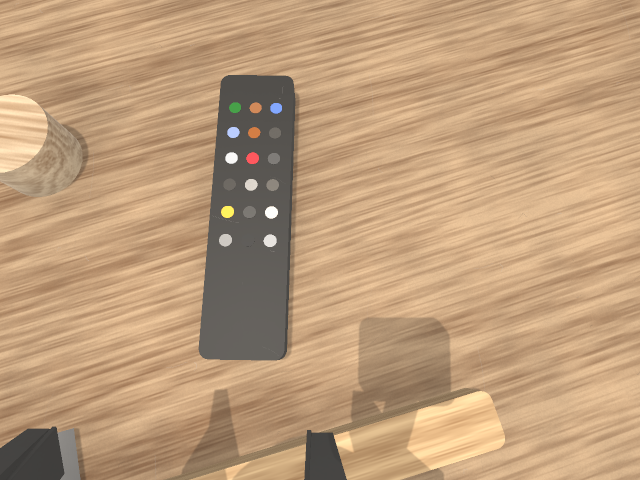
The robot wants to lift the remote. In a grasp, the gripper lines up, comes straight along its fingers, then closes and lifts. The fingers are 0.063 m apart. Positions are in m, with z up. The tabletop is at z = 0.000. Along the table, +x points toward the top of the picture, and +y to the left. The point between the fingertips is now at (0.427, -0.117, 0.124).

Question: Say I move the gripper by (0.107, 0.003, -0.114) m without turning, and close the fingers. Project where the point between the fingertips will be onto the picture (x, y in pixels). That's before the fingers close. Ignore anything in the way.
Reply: (253, 204)

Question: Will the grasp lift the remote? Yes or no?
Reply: Yes

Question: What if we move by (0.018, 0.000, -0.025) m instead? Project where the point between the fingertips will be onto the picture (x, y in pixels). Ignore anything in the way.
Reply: (211, 375)

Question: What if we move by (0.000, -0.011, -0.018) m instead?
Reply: (239, 439)

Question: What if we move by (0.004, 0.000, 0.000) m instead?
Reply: (184, 436)

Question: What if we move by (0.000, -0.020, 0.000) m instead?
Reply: (262, 451)

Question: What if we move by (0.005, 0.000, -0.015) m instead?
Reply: (200, 421)

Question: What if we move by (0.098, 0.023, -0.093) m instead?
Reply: (208, 207)
